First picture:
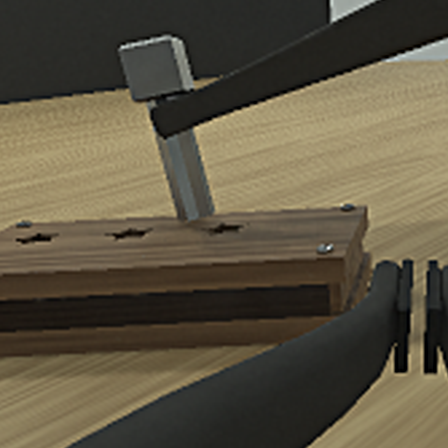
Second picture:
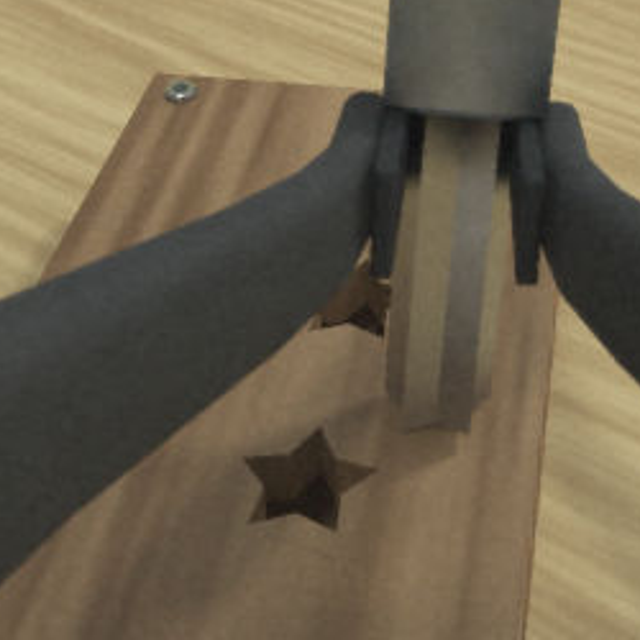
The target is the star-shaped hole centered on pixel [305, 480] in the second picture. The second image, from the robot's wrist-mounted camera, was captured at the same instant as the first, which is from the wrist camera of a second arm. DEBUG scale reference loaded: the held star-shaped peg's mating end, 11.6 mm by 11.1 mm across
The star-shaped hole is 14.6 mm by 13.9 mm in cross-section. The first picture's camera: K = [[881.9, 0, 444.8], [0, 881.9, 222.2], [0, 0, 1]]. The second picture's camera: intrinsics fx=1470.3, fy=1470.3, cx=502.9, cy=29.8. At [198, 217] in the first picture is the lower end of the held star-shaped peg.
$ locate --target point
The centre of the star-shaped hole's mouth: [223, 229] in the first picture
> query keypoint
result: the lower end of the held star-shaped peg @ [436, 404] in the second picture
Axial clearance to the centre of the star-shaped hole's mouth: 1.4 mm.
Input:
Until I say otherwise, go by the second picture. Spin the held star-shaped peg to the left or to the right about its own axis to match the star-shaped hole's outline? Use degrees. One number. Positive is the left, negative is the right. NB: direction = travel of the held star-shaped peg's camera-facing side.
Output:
6
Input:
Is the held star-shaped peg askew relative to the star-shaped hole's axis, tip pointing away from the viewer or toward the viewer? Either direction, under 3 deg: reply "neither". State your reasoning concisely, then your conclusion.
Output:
Tip at [436, 404]
30 mm back along its center line: [458, 156]
If it were straight, that would be at [436, 180]
The difference has a component of 26.3 px away from the viewer
At about 5.94 px/mm, that's 26.3 / 5.94 = 4.4 mm
Its top leans asin(4.4 / 30) = 8° that way, so its tip points toward the viewer
=> Toward
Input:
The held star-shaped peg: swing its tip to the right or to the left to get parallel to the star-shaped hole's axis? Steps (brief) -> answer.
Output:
Tip at [436, 404]
30 mm back along its center line: [458, 156]
If it were straight, that would be at [436, 180]
The difference has a component of 24.9 px to the right
At about 10.03 px/mm, that's 24.9 / 10.03 = 2.5 mm
Its top leans asin(2.5 / 30) = 5° that way, so its tip points to the left
=> Right
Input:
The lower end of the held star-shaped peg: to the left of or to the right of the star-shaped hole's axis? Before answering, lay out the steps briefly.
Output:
Tip at [436, 404], star-shaped hole at [305, 480]
Gap along the axis ≈ 1.4 mm
Pushed straight in, it lands at [436, 413]
Its miss has a component of 133.1 px to the right
Scale that way ≈ 9.47 px/mm
Offset = 133.1 / 9.47 = 14.1 mm
=> Right
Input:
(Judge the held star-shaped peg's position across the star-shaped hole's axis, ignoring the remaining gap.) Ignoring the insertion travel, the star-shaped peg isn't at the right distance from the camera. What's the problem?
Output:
It's too far from the camera.
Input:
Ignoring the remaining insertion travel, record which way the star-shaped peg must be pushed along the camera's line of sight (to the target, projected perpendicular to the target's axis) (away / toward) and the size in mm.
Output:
Toward, 8.4 mm
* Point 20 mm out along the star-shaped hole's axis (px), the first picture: [216, 162]
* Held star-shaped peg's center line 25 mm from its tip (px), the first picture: [176, 138]
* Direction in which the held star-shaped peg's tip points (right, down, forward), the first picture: [0.21, 0.96, 0.17]
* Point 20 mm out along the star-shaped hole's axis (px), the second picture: [296, 334]
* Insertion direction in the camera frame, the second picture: [-0.02, 0.86, 0.51]
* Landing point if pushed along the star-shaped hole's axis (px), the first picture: [198, 221]
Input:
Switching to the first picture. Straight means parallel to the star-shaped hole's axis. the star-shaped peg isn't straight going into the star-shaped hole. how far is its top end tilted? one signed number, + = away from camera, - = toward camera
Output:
+6°
